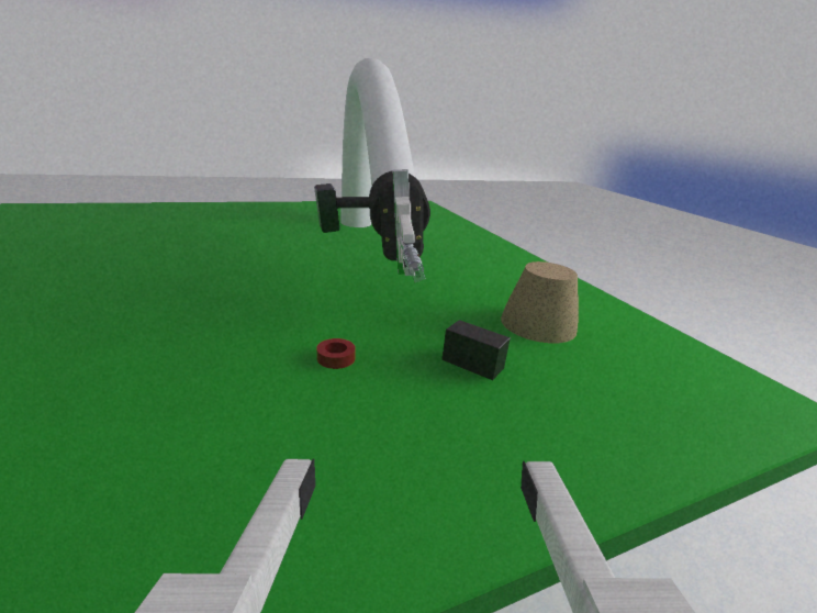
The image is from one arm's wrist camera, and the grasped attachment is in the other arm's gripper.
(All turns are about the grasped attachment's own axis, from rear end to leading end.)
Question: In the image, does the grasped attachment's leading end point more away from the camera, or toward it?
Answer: Toward
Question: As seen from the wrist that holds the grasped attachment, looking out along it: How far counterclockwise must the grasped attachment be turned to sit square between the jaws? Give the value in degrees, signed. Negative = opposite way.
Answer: 18
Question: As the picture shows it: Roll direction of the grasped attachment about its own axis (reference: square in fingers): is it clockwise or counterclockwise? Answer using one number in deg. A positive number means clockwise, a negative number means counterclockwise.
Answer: -18
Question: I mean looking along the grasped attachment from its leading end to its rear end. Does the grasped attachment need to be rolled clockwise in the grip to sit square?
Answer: Yes
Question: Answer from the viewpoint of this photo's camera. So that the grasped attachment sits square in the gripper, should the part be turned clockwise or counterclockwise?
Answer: Clockwise
